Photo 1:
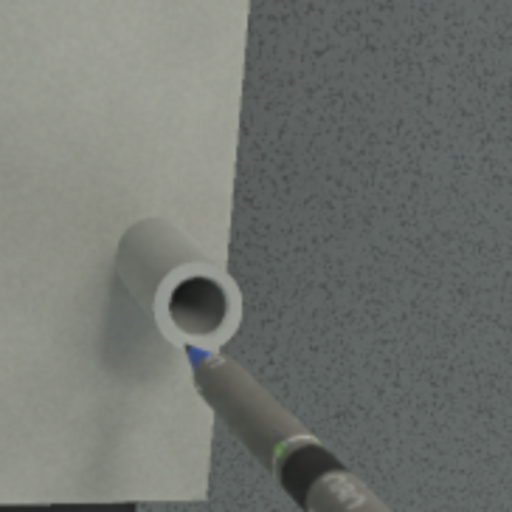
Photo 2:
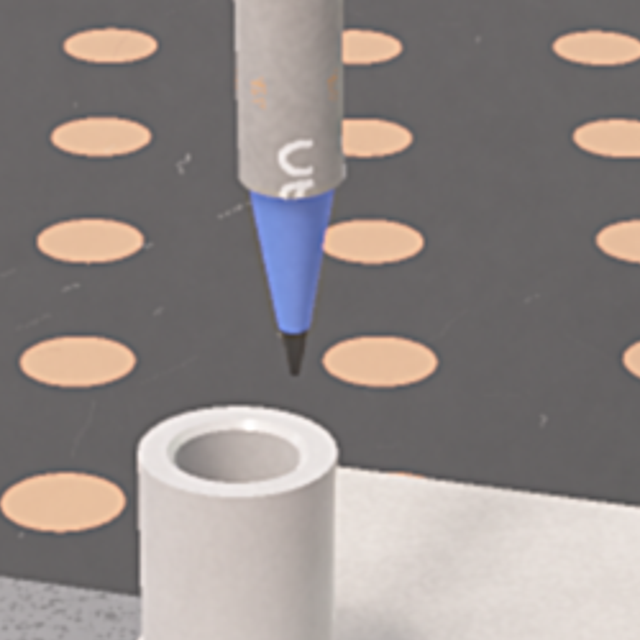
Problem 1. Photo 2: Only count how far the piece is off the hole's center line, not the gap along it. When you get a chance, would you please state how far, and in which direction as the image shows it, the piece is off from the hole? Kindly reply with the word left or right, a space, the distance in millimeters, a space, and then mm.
right 4.6 mm

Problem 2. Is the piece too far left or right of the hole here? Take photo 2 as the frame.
right

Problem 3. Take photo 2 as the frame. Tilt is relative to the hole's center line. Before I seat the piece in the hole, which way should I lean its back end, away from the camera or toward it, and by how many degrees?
Away from the camera, by 3 degrees.

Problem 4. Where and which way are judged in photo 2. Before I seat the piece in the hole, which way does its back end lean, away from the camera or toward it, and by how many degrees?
Toward the camera, by 3 degrees.

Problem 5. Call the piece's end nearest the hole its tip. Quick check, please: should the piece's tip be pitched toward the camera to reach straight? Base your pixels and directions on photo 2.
Yes

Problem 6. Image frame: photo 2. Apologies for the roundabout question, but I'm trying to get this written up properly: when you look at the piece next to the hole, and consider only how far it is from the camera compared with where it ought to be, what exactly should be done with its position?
Move it closer to the camera

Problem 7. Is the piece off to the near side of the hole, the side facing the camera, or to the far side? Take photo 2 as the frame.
far
